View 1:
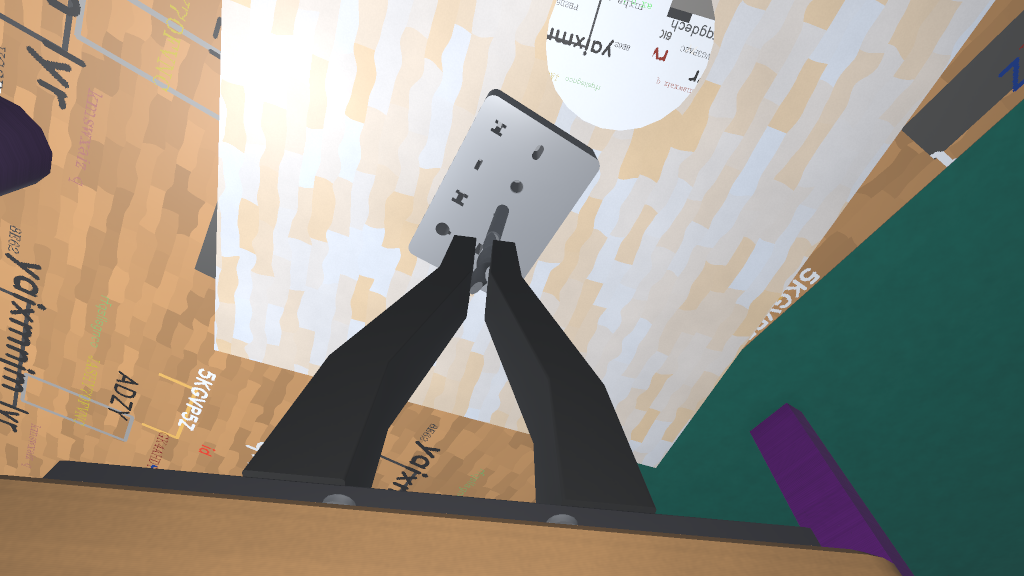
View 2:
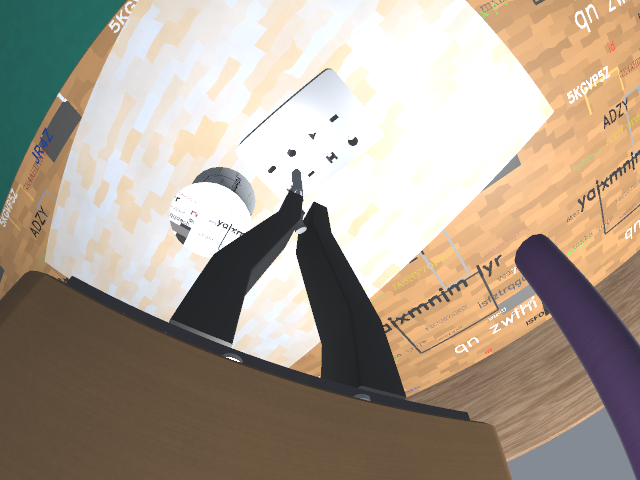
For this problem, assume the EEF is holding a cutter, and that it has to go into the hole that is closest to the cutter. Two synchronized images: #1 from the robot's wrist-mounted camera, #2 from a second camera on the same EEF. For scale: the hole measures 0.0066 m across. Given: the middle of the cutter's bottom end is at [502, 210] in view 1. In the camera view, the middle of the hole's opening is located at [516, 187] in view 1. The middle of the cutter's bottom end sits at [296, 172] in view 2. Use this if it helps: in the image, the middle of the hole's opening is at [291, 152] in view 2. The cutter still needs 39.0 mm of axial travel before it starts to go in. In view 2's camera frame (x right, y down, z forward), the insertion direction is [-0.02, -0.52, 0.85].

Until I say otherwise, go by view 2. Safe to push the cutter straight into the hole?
No. Swing the cutter's rear end 4° left, pivoting on its leading end. Shift the cutter 5.5 mm left and 2.0 mm closer to the camera. Then push it straight in.
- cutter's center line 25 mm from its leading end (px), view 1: [495, 230]
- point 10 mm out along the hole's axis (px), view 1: [516, 192]
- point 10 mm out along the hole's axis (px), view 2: [291, 156]
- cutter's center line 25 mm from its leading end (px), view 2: [297, 187]
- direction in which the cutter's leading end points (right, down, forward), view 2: [-0.09, -0.54, 0.84]
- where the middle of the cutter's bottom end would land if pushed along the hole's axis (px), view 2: [298, 156]
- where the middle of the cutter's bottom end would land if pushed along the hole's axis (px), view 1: [506, 185]
